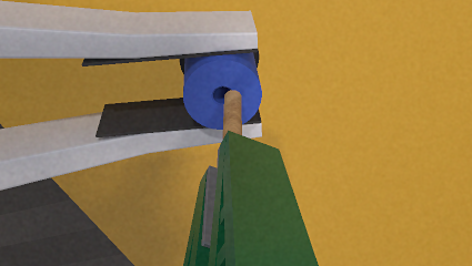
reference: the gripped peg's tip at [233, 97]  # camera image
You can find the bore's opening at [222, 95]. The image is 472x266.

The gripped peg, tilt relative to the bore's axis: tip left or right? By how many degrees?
right, 4.2 degrees
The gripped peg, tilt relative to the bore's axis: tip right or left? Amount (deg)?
right, 4.2 degrees
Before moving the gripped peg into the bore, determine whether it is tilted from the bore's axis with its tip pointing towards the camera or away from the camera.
towards
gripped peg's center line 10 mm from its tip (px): [232, 122]
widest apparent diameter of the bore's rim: 19 px
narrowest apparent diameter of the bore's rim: 17 px
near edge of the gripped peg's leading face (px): [232, 90]
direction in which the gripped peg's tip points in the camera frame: [0.00, -0.48, 0.88]
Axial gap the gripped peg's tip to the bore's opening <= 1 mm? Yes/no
yes
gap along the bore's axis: 0 mm
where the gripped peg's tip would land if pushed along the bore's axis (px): [232, 96]
